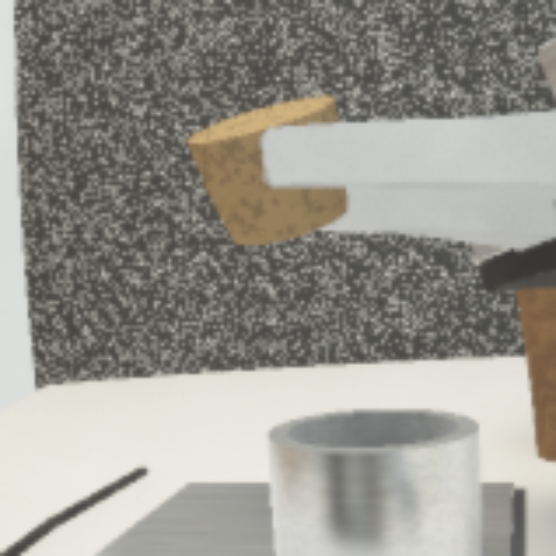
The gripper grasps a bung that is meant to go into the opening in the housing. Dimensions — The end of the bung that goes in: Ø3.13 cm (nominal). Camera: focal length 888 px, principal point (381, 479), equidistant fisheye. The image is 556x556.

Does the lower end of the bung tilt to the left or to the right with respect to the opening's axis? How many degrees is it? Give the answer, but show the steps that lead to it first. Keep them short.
Lower end at (290, 222)
20 mm back along its center line: (266, 139)
If it were straight, that would be at (286, 135)
The difference has a component of 18.9 px to the left
At about 4.51 px/mm, that's 18.9 / 4.51 = 4.2 mm
Its upper end leans asin(4.2 / 20) = 12° that way, so its lower end points to the right
Answer: Right, 12°
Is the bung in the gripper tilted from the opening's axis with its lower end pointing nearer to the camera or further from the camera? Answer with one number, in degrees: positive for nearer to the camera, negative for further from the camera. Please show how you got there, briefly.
If it were straight, the bung would be seen about 92° from end-on
It's seen about 75° from end-on
Its upper end leans 92 - 75 = 17° nearer to the camera, so its lower end points further from the camera
Answer: -17
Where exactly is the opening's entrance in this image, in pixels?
(372, 428)
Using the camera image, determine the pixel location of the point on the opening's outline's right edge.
(458, 423)
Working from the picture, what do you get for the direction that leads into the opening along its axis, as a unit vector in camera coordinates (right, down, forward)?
[0.04, 0.97, 0.26]
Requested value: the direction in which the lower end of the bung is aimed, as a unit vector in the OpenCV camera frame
[0.23, 0.81, 0.54]
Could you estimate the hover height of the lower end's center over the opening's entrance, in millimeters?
40.0 mm
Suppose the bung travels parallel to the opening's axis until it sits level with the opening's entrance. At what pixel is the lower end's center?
(299, 395)
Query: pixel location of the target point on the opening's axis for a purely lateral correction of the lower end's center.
(363, 211)
